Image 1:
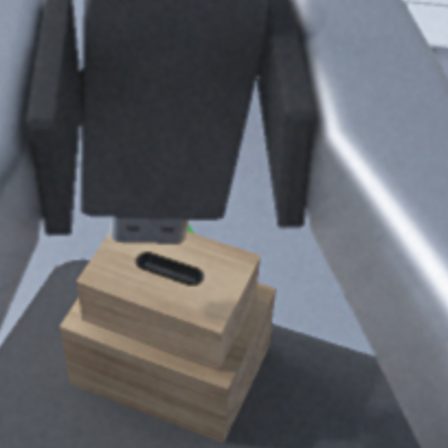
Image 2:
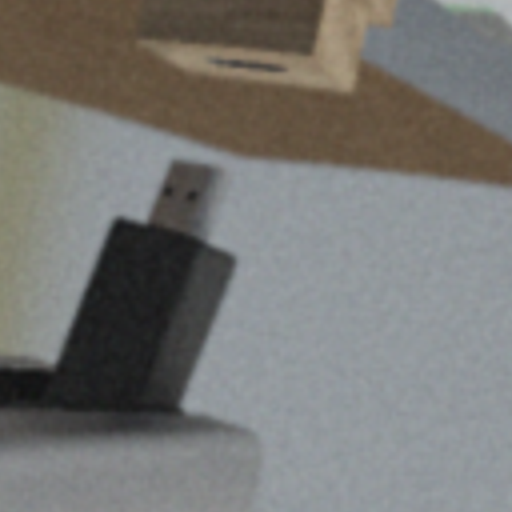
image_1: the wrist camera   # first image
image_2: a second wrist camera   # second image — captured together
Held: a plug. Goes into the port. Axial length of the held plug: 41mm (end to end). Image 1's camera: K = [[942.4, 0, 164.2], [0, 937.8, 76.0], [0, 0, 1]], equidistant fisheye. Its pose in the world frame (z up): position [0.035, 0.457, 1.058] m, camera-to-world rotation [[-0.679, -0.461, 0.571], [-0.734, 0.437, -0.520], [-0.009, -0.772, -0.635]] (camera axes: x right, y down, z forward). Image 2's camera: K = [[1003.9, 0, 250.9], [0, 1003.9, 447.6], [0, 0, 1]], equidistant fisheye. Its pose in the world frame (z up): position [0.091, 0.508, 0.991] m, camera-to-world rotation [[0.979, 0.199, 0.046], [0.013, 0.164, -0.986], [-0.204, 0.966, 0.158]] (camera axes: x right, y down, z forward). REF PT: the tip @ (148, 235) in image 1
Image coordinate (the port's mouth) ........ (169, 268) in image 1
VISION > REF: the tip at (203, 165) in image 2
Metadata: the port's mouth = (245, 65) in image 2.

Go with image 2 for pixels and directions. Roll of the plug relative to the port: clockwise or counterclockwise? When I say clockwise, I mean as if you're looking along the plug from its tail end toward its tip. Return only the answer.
counterclockwise

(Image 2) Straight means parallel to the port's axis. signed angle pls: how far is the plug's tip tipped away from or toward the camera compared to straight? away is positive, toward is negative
+2°

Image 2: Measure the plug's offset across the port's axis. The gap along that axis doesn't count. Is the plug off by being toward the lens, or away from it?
Toward the lens, 4.6 mm.

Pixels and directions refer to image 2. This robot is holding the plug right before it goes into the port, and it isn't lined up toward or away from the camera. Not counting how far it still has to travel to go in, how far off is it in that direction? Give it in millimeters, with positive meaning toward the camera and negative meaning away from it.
+4.6 mm

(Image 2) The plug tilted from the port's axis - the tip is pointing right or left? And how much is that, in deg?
right, 10°
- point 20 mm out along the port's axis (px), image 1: (168, 149)
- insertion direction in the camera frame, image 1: [0.01, 0.77, 0.64]
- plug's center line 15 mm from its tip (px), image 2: (142, 314)
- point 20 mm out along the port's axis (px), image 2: (203, 261)
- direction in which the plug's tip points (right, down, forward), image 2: [0.37, -0.92, -0.10]
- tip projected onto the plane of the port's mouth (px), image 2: (228, 51)
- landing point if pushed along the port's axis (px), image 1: (150, 297)

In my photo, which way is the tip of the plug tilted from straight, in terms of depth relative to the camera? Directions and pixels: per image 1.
Away from the camera
